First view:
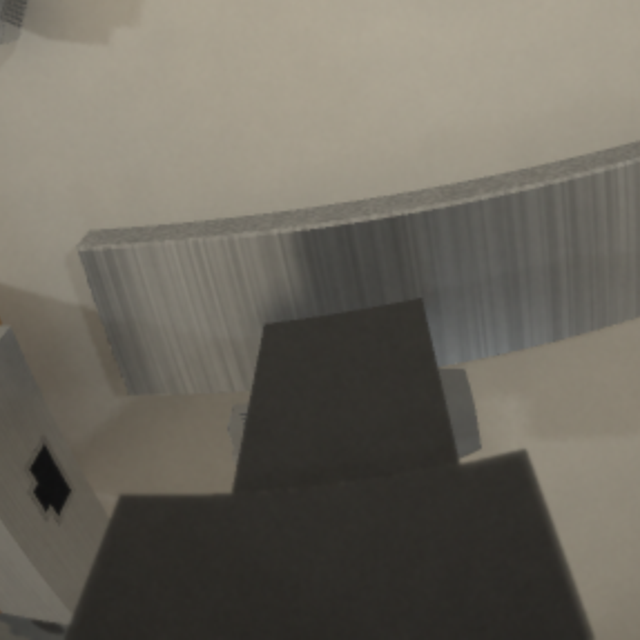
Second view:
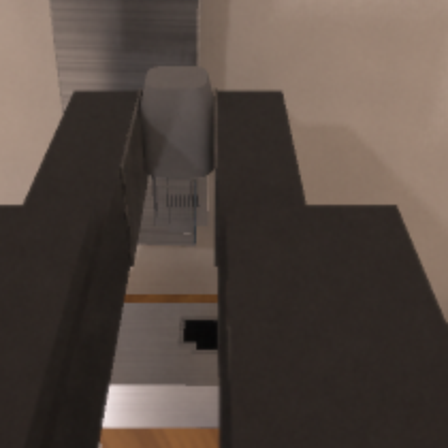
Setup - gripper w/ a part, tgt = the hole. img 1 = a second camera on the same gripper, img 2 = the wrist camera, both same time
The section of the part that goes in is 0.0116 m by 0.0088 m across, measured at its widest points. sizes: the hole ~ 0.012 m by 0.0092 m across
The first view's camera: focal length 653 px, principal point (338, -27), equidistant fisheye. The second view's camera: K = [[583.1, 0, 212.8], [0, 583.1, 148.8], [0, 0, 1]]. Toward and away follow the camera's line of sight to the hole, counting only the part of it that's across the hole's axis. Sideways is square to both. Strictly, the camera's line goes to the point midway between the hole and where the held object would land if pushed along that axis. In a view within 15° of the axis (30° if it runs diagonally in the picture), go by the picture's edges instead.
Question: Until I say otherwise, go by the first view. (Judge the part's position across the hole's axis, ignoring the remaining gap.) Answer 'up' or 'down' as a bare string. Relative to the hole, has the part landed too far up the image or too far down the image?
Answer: up
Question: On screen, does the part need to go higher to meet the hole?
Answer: No
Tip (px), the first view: (239, 443)
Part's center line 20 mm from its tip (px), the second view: (179, 142)
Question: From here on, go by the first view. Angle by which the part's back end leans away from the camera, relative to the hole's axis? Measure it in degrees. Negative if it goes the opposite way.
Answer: 0
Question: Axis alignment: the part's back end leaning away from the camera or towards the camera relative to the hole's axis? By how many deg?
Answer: 0°
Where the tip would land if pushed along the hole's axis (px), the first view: (45, 445)
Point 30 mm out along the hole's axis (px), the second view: (206, 241)
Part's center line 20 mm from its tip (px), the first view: (371, 428)
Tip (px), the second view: (182, 217)
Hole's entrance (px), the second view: (207, 331)
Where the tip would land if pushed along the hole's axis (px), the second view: (186, 320)
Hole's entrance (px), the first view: (51, 480)
